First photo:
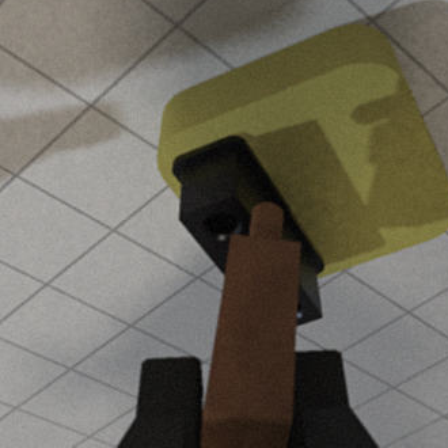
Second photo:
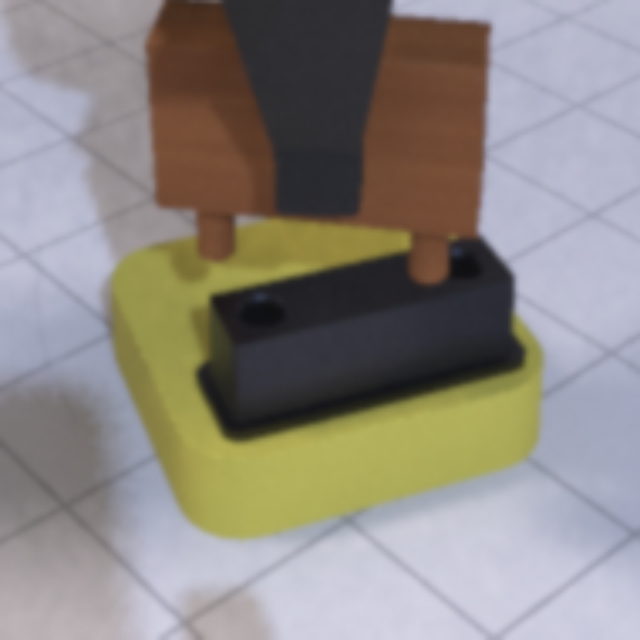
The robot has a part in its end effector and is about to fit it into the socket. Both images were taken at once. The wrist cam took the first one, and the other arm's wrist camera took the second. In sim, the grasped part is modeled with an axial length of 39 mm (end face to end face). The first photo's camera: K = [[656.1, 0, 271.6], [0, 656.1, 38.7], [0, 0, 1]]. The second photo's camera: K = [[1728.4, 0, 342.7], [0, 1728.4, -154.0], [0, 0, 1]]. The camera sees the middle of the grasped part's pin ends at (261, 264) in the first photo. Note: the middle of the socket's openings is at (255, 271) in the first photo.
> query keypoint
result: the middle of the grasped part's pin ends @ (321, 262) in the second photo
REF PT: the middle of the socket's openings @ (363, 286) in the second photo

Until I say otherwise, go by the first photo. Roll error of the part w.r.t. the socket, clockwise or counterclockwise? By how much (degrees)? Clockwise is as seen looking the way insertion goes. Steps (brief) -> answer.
Across its leading end, its midline runs from (247, 262) to (274, 266)
Matched to the socket, that would run from (248, 267) to (273, 261)
So it's rolled about 30° clockwise
Answer: 30° clockwise

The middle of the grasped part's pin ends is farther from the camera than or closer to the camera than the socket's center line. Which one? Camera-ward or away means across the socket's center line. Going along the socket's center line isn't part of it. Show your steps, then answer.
The first photo: leading end at (261, 264), socket at (255, 271)
The second photo: leading end at (321, 262), socket at (363, 286)
Let g be the gap along the axis, d the offset away from the first photo's camera, and s the offset to the right in the first photo
s ≈ 1.1 mm
In the first photo it looks -1.1 mm out along the axis: 0.79 g + 0.61 d = -1.1
In the second photo it looks -5.9 mm across the axis (right is positive): 1.0 d + 0.01 s = -5.9
Solving: g = 3.2 mm, d = -5.9 mm
Answer: closer

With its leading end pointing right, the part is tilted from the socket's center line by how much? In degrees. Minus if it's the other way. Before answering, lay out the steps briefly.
Leading end at (261, 264)
30 mm back along its center line: (243, 429)
If it were straight, that would be at (270, 429)
The difference has a component of 26.7 px left
At about 6.61 px/mm, that's 26.7 / 6.61 = 4.0 mm
Its tail end leans asin(4.0 / 30) = 8° that way, so its leading end points right
Answer: +8

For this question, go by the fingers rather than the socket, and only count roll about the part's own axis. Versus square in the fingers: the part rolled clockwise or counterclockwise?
clockwise
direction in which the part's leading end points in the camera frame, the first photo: [0.08, -0.54, 0.84]
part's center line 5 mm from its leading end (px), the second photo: (321, 234)
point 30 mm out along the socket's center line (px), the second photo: (366, 97)
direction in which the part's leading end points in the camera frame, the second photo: [0.00, 0.88, 0.48]
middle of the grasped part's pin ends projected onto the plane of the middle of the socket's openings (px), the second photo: (321, 281)
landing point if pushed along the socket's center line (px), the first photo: (260, 251)

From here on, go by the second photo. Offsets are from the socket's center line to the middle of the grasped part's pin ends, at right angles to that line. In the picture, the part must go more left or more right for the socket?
More right

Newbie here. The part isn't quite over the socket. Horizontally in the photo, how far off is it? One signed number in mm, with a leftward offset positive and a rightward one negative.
+5.9 mm

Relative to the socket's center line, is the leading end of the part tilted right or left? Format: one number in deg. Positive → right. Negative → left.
0

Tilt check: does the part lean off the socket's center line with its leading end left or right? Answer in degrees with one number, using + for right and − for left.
0
